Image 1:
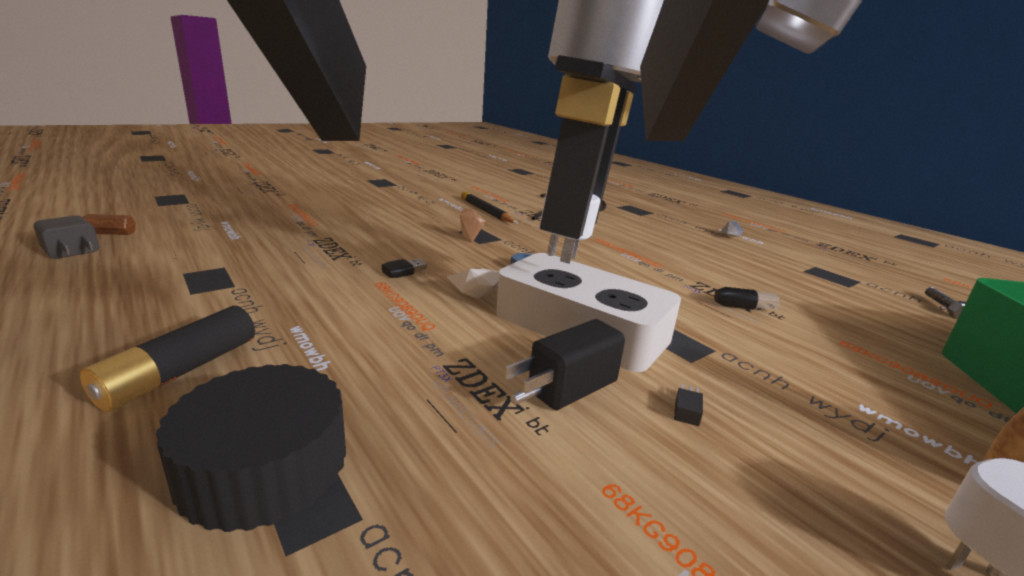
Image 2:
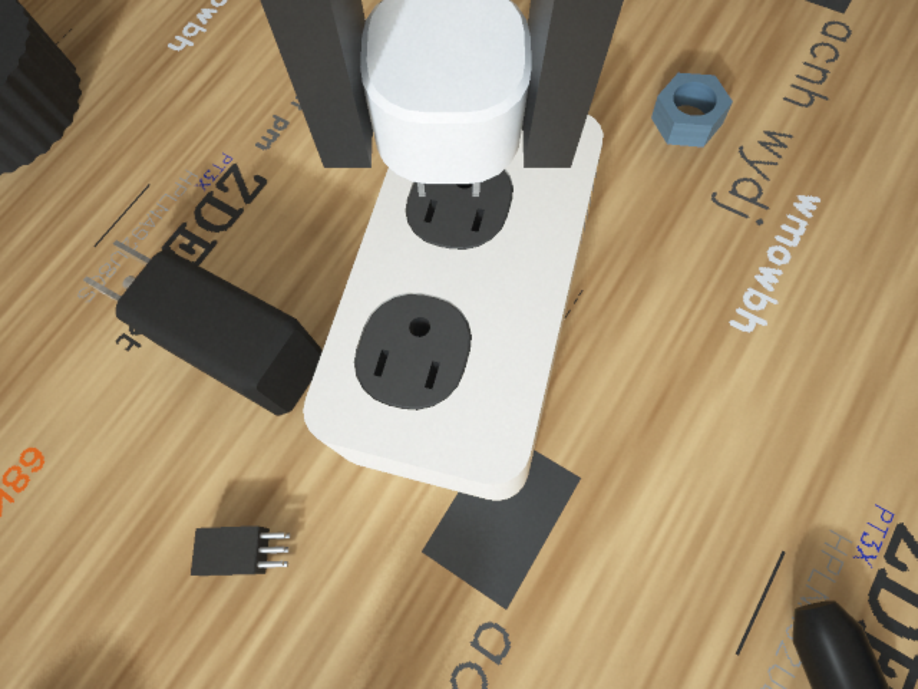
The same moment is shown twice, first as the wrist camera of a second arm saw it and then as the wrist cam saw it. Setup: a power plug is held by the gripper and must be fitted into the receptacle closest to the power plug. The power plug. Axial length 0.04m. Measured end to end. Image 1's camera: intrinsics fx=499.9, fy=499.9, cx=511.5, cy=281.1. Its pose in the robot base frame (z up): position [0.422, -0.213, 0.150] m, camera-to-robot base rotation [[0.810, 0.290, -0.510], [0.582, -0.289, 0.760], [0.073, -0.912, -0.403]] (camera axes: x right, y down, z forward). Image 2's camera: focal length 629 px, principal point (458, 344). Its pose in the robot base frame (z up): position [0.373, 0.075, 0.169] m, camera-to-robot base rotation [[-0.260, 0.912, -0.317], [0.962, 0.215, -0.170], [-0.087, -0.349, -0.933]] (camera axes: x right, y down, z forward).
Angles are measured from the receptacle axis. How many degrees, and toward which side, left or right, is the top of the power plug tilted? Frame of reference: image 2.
4 degrees, right
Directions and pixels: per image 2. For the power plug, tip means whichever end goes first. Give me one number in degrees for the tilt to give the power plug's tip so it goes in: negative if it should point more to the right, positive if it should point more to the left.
-4°
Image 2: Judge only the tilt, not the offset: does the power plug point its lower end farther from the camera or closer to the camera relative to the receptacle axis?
farther
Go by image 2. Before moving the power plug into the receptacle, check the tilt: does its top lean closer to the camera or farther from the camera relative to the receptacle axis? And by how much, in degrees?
5° closer
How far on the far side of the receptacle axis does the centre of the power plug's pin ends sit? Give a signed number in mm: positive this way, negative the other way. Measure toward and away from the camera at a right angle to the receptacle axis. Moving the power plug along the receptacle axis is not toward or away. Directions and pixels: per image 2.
0.2
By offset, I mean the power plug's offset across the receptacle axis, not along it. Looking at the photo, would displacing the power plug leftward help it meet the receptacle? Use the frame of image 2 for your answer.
No
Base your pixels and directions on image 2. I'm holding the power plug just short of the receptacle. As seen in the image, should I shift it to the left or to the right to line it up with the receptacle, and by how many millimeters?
To the right, 1.2 mm
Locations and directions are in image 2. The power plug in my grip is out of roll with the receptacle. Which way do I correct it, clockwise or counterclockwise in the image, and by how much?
Clockwise, by 15°.
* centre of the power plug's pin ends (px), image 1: (559, 257)
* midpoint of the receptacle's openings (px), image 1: (557, 278)
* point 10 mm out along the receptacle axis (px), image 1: (559, 263)
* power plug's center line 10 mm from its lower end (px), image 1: (563, 242)
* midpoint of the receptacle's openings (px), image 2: (459, 199)
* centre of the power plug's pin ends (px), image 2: (449, 166)
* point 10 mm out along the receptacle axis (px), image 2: (455, 176)
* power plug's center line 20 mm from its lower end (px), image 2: (447, 114)
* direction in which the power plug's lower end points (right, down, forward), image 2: [0.00, 0.27, 0.96]
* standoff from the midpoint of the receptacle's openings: 13.9 mm
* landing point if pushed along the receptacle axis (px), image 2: (454, 199)
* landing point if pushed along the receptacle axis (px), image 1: (556, 278)
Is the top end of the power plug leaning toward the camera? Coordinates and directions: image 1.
No
